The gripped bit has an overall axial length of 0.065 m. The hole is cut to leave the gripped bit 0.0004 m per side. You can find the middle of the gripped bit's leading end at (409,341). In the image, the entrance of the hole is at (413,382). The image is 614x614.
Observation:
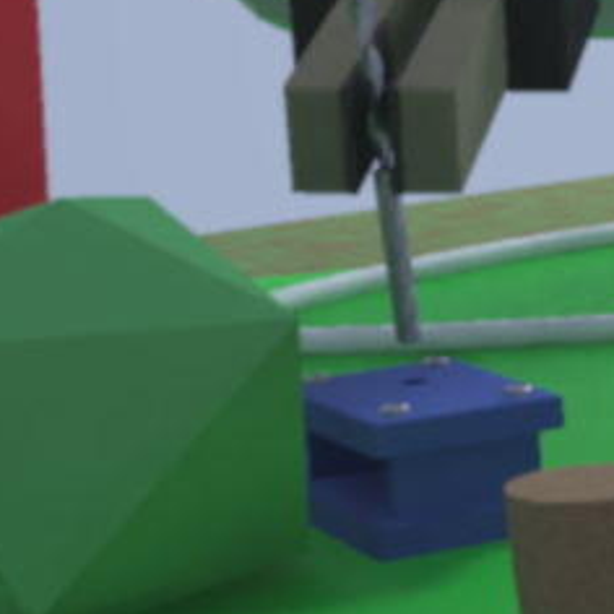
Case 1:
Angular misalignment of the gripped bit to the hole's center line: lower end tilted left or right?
right

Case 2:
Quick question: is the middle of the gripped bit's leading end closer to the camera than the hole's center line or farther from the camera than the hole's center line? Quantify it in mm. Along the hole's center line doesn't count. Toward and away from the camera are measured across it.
Can't tell exactly from this view: somewhere between 7.0 mm closer and 4.0 mm farther. A closer look or another angle would help.
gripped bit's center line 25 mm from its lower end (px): (388,194)
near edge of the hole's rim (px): (413,384)
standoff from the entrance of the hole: 7.0 mm
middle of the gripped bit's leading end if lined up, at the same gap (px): (411,340)
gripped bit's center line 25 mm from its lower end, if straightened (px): (402,192)
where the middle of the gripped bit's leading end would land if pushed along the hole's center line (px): (411,382)
